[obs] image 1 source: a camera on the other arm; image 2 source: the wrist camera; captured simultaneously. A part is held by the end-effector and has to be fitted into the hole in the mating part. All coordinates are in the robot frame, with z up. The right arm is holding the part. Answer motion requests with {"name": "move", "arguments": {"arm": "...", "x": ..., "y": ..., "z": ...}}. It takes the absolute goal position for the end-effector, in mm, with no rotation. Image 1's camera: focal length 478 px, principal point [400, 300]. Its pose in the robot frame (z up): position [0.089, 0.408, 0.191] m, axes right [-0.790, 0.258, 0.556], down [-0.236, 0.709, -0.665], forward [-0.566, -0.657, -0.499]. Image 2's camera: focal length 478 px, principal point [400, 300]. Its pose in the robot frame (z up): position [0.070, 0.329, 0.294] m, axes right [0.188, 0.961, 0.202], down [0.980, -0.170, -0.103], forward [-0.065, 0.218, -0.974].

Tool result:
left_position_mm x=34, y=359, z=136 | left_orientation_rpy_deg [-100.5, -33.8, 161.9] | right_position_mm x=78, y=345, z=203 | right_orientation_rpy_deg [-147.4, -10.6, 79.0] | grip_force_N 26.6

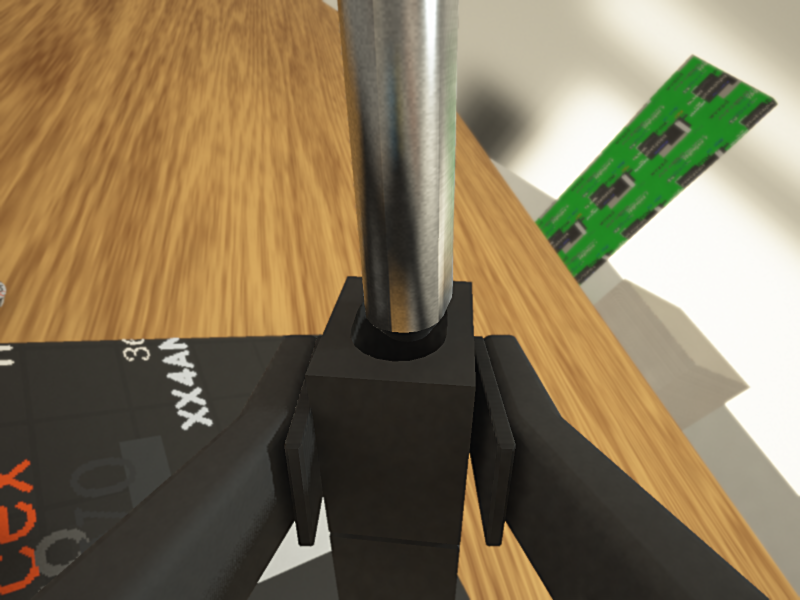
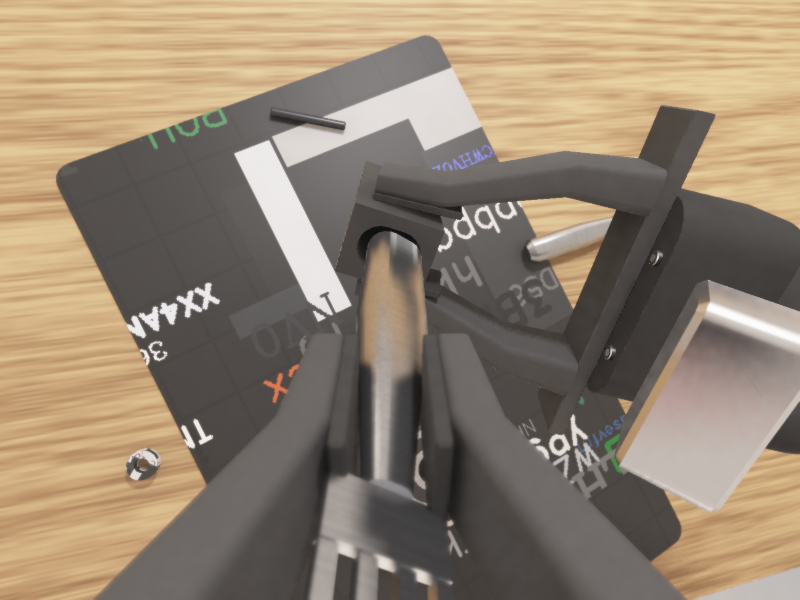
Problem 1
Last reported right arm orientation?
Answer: [-147.4, -10.6, 79.0]
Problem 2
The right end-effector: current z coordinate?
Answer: 203 mm
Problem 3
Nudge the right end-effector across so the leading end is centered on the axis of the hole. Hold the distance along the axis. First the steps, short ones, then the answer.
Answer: Now at x=78, y=345, z=203
Move by x=1, y=-2, z=-1
x: 78 + 1 = 79
y: 345 - 2 = 343
z: 203 - 1 = 202
Answer: {"name": "move", "arguments": {"arm": "right", "x": 79, "y": 343, "z": 202}}
